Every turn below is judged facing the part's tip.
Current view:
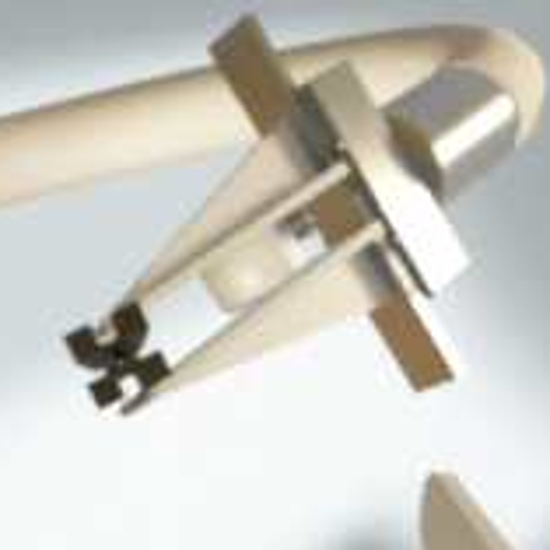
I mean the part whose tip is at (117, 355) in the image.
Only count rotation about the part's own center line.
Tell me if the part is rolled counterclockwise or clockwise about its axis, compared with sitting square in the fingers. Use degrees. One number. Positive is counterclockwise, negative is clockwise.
-7
